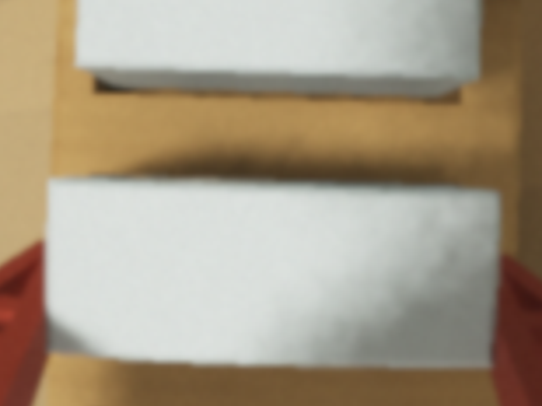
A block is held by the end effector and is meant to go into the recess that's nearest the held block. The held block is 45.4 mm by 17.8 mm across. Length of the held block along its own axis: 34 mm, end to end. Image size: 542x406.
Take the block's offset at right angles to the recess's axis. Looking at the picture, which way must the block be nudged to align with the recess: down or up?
Down

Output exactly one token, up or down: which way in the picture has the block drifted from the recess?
up

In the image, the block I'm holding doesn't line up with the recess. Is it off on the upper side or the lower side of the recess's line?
upper
